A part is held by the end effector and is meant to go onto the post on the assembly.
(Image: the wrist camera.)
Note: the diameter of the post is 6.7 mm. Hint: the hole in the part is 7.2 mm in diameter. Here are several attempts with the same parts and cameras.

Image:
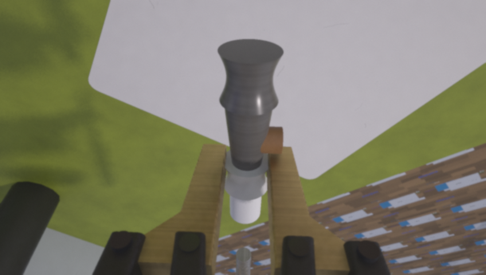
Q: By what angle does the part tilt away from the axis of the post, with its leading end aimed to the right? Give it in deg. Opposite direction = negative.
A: 0
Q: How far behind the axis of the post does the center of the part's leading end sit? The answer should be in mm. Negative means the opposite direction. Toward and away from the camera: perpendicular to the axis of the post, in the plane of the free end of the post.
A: 0
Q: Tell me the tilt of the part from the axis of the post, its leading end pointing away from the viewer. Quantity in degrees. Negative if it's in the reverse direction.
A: 0

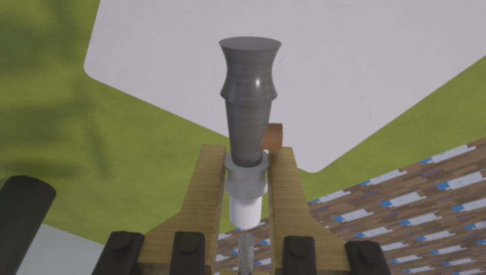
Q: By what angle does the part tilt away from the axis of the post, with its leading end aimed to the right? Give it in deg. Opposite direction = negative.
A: 0
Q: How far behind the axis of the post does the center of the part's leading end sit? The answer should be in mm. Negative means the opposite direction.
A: -1
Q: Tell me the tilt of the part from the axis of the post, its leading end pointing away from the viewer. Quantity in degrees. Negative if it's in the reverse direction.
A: -7

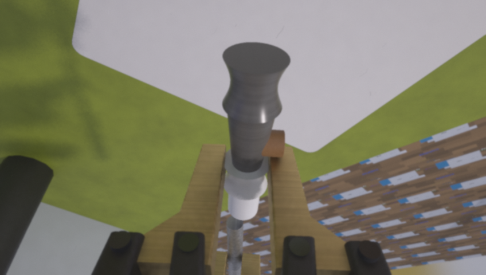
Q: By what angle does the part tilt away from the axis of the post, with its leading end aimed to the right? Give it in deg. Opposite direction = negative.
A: -2
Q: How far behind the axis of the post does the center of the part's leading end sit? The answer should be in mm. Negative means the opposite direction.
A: 2
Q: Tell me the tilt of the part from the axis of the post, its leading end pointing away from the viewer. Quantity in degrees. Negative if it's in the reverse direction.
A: 1

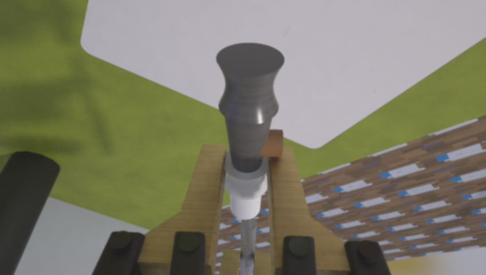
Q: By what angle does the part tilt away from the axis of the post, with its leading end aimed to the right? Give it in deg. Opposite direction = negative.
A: 0
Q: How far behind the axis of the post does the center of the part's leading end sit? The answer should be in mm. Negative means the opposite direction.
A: 0
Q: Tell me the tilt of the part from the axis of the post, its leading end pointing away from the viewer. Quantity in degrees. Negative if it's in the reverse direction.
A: 0

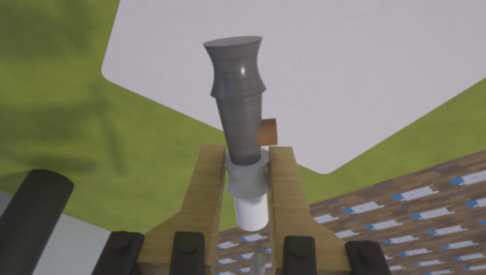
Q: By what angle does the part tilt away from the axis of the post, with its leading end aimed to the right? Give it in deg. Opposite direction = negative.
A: 8
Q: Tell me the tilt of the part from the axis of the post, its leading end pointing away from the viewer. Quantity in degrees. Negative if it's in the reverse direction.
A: -14

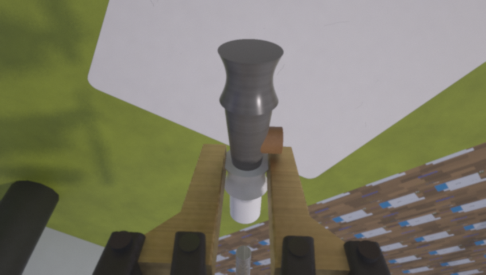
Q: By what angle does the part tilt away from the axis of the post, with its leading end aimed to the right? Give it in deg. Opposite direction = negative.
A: 0
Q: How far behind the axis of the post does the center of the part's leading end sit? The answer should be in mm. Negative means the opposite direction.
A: 0
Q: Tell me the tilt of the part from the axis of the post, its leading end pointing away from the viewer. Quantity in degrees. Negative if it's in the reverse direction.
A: 0

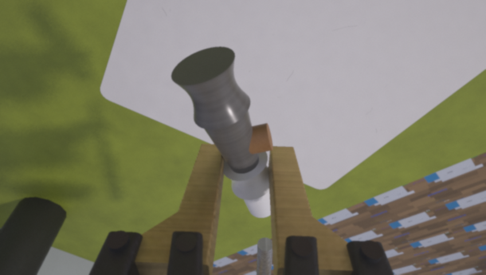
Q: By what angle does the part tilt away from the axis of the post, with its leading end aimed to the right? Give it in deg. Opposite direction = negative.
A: 15
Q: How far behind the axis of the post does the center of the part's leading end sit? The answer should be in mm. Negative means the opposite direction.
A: 1
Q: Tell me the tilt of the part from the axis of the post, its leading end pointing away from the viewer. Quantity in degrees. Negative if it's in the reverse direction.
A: 12

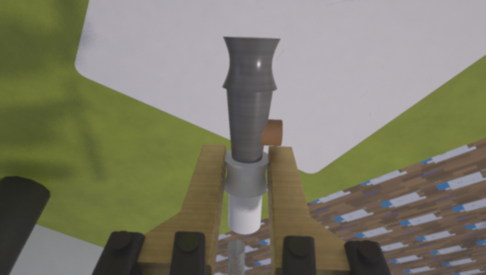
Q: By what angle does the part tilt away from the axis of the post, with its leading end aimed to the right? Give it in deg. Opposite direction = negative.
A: -1
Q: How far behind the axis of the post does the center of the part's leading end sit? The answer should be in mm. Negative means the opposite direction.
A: 1
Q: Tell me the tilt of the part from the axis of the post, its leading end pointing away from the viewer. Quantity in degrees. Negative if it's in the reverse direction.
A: -18
